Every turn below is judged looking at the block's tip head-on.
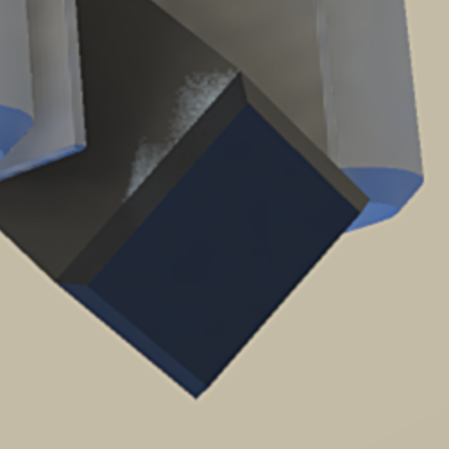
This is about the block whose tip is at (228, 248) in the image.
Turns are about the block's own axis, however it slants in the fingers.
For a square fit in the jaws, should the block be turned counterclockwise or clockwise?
Counterclockwise

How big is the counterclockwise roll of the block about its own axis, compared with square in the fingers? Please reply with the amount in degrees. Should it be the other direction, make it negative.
-24.7
